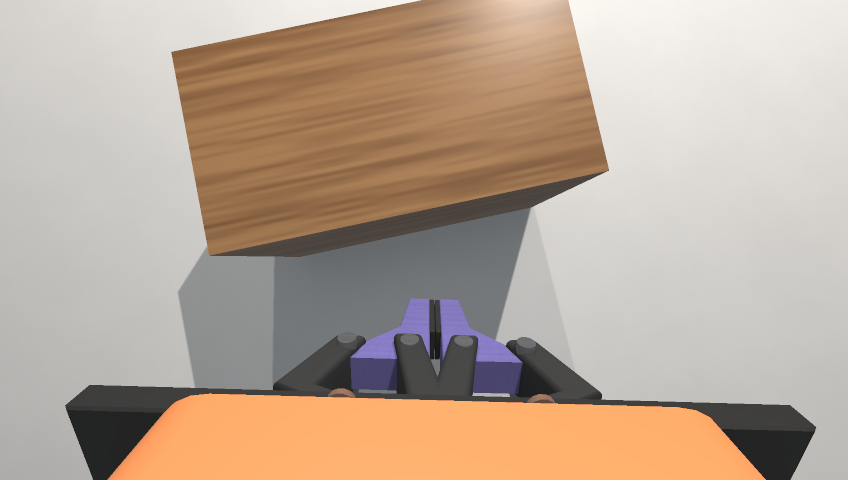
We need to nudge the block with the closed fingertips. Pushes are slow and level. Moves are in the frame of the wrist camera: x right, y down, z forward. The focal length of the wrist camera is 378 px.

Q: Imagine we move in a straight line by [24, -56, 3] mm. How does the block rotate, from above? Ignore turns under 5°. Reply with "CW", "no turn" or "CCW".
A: CCW

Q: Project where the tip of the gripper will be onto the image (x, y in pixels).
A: [509, 134]

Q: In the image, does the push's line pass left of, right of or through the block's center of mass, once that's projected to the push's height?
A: Right of it

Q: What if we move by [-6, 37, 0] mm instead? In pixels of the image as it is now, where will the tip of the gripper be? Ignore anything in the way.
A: [414, 432]

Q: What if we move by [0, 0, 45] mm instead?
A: [431, 292]

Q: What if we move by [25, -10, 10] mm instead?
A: [506, 278]

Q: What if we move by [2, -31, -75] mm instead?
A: [471, 166]

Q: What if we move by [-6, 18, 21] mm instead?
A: [415, 351]

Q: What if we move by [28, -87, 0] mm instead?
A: [523, 34]

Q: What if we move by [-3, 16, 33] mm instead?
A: [423, 337]

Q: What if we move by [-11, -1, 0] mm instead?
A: [400, 307]
